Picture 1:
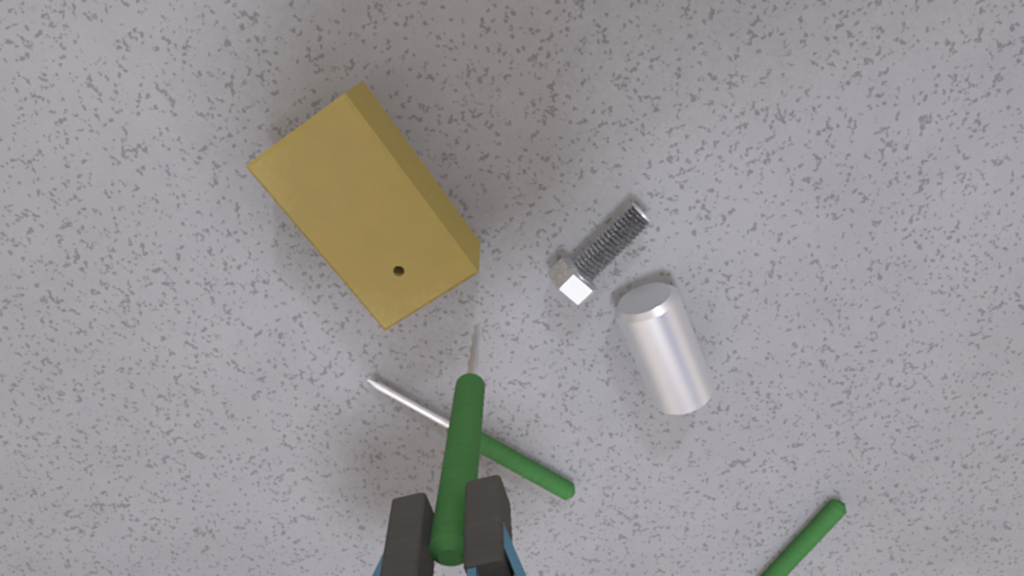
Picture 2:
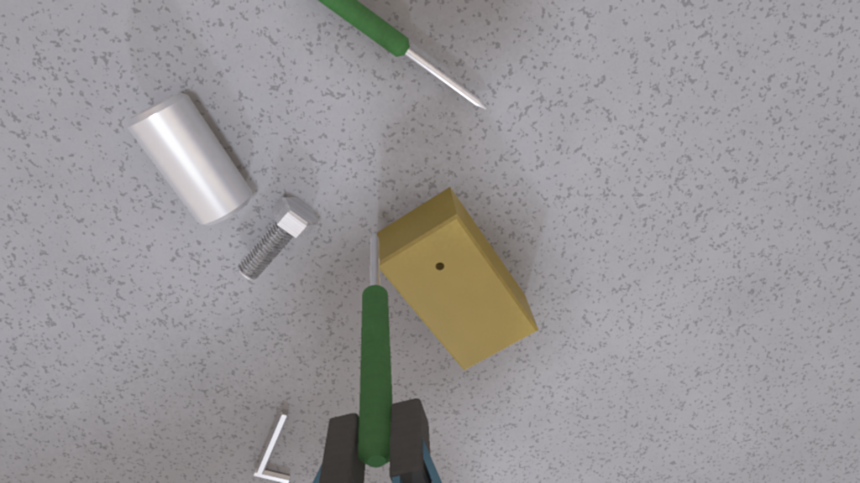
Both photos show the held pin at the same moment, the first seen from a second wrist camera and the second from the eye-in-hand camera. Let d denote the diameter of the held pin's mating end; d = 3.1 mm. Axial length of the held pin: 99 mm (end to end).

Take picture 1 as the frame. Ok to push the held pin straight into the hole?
Not yet. Swing the held pin's tail end 2° right and 2° away from the camera, pivoting on its tip. Shift the held pin 27.4 mm left and 11.7 mm toward the camera. Then slide it straight in.
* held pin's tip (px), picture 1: [478, 323]
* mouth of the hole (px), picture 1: [398, 271]
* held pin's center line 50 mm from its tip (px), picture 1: [467, 409]
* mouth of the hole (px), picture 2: [439, 266]
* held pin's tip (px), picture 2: [374, 233]
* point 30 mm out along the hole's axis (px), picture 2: [446, 310]
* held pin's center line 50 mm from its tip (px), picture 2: [375, 317]
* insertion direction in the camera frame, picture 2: [-0.06, -0.46, 0.88]
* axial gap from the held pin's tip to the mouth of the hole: 3.6 mm
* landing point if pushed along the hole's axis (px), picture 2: [374, 228]
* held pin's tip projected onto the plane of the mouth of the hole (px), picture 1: [478, 318]
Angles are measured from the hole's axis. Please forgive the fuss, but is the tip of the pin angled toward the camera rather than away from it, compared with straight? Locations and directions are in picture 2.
Yes
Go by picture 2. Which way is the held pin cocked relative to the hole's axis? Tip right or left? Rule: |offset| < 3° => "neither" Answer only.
neither
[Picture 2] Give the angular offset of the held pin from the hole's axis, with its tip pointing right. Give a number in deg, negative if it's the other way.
-2
